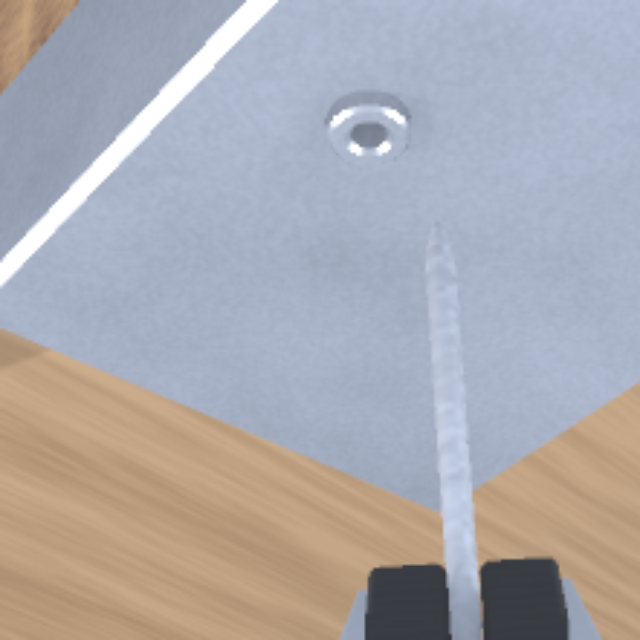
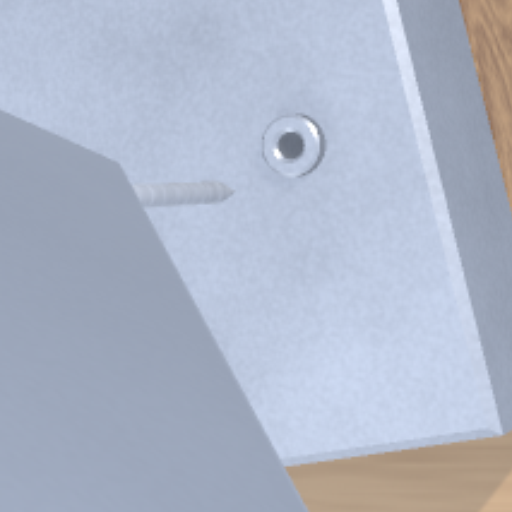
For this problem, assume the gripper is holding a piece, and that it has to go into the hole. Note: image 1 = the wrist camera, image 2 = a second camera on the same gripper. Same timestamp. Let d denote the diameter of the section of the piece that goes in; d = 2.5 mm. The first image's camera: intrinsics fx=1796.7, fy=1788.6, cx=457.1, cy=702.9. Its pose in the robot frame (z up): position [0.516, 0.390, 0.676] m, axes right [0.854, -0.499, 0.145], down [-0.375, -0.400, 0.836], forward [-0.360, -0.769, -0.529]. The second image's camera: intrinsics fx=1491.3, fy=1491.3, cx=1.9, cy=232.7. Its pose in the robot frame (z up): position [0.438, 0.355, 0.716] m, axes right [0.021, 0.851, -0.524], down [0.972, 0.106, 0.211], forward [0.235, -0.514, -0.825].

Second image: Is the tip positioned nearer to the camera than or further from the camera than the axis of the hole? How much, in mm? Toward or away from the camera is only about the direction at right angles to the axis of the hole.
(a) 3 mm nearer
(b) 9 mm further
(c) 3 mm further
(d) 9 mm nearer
c

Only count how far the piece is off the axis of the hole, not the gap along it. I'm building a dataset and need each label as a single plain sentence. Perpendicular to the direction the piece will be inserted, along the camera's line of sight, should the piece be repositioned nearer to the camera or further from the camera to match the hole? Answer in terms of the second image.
It should be repositioned nearer to the camera.

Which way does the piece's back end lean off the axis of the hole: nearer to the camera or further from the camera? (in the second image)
Further

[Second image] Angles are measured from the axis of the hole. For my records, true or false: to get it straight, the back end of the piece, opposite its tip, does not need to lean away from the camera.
True

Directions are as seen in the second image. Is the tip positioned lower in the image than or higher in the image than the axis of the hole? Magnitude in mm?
Lower, 5 mm

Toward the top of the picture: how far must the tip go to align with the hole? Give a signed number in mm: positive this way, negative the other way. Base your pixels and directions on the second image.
5

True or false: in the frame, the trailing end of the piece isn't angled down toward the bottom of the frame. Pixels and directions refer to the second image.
True

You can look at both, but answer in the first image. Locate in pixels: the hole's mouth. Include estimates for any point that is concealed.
(369, 139)

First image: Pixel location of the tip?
(437, 218)

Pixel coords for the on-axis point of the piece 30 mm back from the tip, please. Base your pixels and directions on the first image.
(458, 522)

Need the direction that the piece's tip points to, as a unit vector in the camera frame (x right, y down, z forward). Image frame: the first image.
[-0.06, -0.92, 0.38]

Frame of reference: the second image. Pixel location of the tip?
(233, 191)

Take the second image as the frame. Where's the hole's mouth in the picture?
(288, 145)

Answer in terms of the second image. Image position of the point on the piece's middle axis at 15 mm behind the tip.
(166, 195)

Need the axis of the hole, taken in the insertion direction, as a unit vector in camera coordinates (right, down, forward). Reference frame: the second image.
[0.56, -0.07, 0.82]

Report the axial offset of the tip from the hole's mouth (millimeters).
10 mm

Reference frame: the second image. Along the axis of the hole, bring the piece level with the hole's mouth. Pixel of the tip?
(269, 187)

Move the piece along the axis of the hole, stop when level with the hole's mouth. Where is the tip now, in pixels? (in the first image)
(432, 130)

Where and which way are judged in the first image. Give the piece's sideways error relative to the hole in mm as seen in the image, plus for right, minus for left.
+6 mm

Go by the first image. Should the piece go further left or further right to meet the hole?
left
